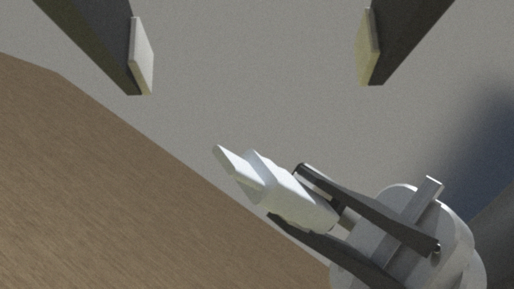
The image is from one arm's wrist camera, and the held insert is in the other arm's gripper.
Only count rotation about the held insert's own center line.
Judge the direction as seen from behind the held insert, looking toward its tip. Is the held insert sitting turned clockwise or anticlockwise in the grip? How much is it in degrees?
Anticlockwise, 12 degrees

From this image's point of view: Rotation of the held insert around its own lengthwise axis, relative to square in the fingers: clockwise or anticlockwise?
Clockwise

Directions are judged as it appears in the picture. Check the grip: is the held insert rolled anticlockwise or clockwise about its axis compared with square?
Clockwise

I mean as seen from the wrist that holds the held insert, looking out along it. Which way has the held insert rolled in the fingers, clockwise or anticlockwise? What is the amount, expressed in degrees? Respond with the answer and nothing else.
Anticlockwise, 12 degrees
